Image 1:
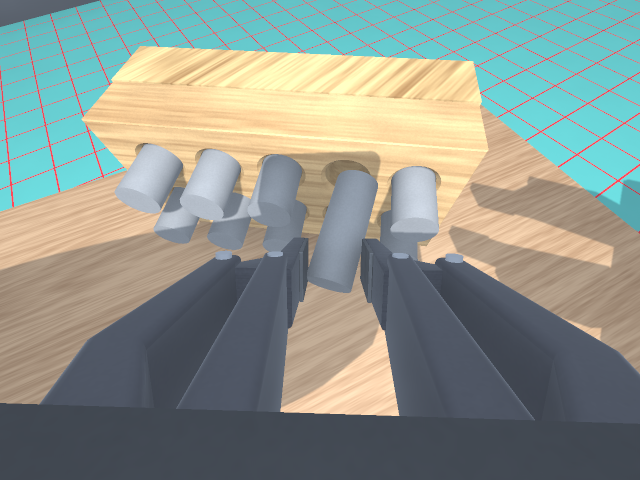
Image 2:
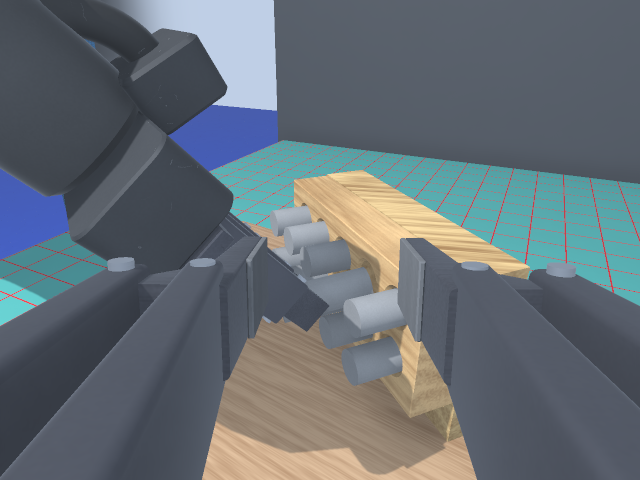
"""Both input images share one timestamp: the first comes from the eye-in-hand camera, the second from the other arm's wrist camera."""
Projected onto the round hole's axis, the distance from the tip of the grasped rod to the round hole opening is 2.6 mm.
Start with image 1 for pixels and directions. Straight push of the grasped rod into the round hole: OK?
Not yet. Tilt the grasped rod's rear end 8 deg right and 8 deg towards the camera, pivoting on its tip. Shift the grasped rod 6 mm left and 1 mm away from the camera. Then guide it straight in.
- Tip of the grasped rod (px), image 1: (357, 183)
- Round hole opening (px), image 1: (345, 178)
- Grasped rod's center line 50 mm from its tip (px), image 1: (328, 282)
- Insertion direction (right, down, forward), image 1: [0.15, -0.86, 0.48]
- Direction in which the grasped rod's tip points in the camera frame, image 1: [0.29, -0.90, 0.34]
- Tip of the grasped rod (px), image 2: (367, 283)
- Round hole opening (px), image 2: (366, 278)
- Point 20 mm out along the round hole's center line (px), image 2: (335, 285)
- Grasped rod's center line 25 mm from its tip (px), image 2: (325, 294)
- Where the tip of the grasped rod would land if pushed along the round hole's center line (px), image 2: (371, 282)
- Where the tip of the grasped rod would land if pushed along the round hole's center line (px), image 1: (358, 179)

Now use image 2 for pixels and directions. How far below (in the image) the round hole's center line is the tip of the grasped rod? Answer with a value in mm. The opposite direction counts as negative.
3
